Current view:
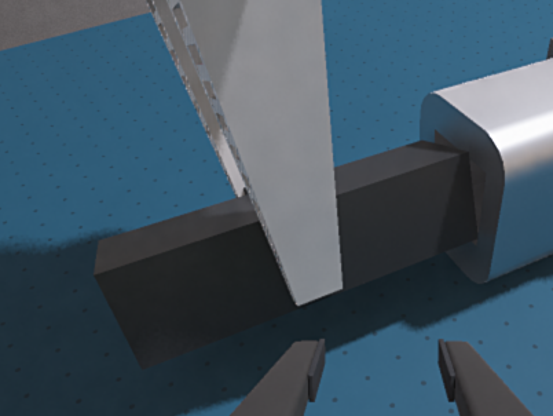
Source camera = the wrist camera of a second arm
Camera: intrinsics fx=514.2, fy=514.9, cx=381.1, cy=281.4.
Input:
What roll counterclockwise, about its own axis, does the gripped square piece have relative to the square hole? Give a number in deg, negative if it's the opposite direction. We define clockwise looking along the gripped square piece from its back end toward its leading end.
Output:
+20

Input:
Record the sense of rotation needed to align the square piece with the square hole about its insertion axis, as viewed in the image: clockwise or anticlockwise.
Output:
clockwise

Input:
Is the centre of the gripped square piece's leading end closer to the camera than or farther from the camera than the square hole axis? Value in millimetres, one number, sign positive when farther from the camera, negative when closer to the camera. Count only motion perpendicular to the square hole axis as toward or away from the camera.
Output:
+1

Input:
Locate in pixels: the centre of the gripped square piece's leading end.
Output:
(449, 187)

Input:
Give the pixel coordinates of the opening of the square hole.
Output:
(455, 188)

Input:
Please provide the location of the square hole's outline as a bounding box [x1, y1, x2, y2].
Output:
[431, 129, 486, 246]

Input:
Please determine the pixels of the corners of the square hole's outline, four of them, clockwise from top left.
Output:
(435, 129), (486, 173), (476, 246), (431, 200)

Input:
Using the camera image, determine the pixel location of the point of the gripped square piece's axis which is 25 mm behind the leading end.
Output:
(383, 210)

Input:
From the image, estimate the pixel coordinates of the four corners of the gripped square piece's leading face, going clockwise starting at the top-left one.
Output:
(422, 139), (468, 151), (478, 238), (433, 216)

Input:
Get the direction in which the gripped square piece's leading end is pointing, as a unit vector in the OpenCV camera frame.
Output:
[0.89, -0.35, 0.30]

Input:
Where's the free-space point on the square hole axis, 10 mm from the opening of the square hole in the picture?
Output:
(430, 197)

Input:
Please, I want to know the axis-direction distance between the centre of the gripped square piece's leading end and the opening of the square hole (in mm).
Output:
2

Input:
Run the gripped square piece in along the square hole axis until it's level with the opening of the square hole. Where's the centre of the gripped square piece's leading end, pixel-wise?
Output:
(453, 186)

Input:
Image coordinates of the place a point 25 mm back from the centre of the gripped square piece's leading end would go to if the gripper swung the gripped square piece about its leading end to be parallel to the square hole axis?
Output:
(383, 210)
